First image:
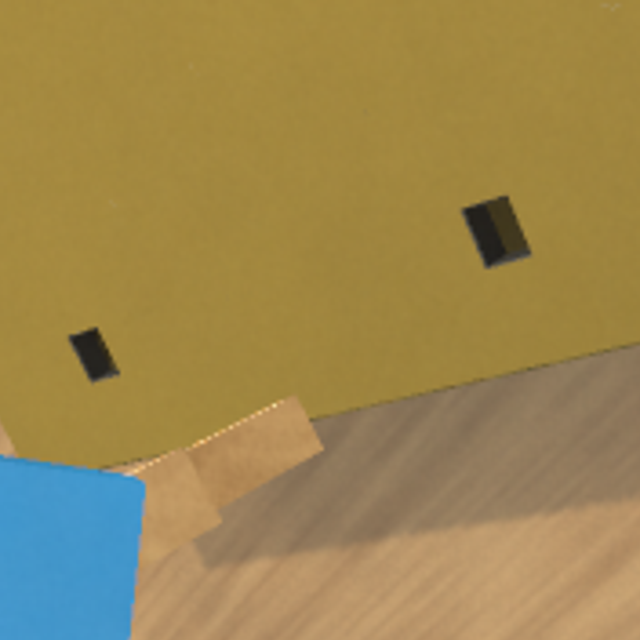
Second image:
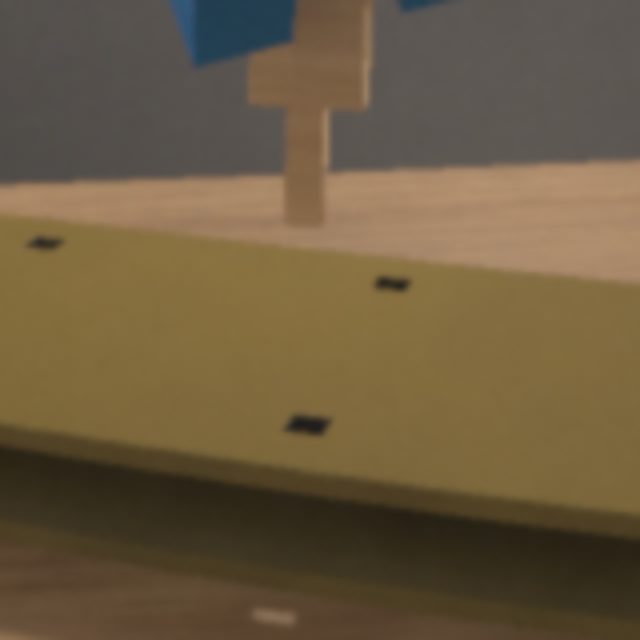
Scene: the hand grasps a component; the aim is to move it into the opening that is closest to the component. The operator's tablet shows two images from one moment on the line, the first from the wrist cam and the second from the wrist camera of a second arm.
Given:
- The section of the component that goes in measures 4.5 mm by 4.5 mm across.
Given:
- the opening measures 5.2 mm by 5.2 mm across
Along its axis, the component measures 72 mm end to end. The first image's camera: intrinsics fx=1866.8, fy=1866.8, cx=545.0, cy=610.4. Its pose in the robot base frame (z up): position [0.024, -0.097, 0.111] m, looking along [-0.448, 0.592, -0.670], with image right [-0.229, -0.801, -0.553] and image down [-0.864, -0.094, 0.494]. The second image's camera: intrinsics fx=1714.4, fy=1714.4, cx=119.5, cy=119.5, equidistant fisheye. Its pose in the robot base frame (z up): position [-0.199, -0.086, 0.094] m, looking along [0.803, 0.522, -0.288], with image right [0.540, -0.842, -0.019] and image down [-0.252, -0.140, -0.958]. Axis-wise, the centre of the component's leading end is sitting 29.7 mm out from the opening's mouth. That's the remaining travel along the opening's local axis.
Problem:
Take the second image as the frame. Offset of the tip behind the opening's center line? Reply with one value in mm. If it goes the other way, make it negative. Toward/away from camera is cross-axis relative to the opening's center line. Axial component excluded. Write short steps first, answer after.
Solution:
The second image: tip at (304, 222), opening at (307, 424)
The first image: tip at (292, 429), opening at (496, 232)
Let g be the gap along the axis, d the offset away from the second image's camera, and s the offset to the right in the second image
s ≈ -1.0 mm
In the second image it looks 24.6 mm out along the axis: 0.89 g + 0.45 d = 24.6
In the first image it looks 4.3 mm across the axis (down is positive): -1.0 d - 0.06 s = 4.3
Solving: g = 29.8 mm, d = -4.2 mm
So: -4.2

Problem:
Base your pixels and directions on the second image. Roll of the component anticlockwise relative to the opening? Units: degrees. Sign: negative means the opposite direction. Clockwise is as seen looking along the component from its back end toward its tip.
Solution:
7

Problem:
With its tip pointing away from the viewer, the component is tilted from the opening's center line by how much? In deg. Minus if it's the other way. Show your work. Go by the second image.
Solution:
If it were straight, the component would be seen about 70° from end-on
It's seen about 74° from end-on
Its back end leans 74 - 70 = 4° away from the viewer, so its tip points toward the viewer
So: -4
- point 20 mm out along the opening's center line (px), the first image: (348, 325)
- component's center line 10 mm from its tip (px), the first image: (197, 481)
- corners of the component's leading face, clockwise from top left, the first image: (260, 410), (296, 393), (324, 448), (288, 464)
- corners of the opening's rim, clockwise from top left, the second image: (294, 413), (331, 418), (321, 436), (283, 430)
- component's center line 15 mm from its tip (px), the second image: (308, 102)
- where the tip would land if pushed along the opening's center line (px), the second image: (299, 439)
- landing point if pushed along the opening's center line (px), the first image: (516, 279)
